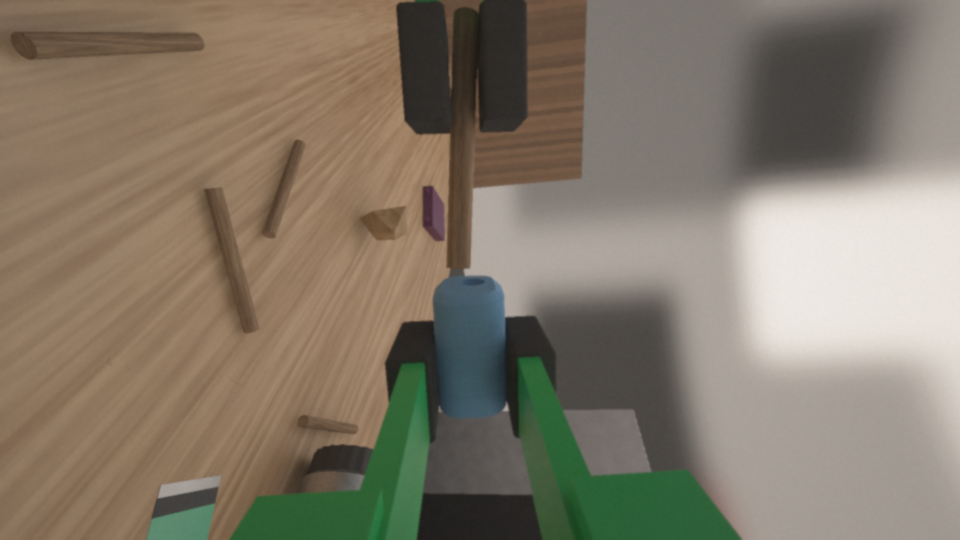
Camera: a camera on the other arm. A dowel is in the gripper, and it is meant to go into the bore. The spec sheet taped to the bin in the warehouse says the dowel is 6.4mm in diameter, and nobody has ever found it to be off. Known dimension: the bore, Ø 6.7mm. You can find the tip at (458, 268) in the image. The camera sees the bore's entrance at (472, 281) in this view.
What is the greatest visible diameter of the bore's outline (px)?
25 px
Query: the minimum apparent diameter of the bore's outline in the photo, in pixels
7 px
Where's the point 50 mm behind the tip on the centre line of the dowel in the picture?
(464, 72)
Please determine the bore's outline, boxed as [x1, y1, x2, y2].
[460, 278, 485, 285]
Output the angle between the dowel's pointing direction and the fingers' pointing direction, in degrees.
9.5 degrees
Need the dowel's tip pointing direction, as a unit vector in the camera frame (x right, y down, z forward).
[-0.03, 1.00, 0.07]
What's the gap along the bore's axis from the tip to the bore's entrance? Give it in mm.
4 mm
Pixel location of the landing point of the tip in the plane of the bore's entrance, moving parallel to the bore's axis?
(459, 283)
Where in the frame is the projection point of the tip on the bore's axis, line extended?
(472, 266)
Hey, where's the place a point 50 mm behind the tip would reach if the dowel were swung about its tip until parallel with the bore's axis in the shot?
(448, 58)
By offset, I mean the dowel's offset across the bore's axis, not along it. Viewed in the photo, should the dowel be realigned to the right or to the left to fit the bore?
Right
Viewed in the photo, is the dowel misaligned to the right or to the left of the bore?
Left
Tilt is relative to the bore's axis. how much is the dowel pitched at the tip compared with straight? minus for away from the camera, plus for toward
+10.4°
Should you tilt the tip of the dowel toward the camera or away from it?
away
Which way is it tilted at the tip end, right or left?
left
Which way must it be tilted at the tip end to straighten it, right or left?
right
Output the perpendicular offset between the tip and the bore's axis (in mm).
4 mm
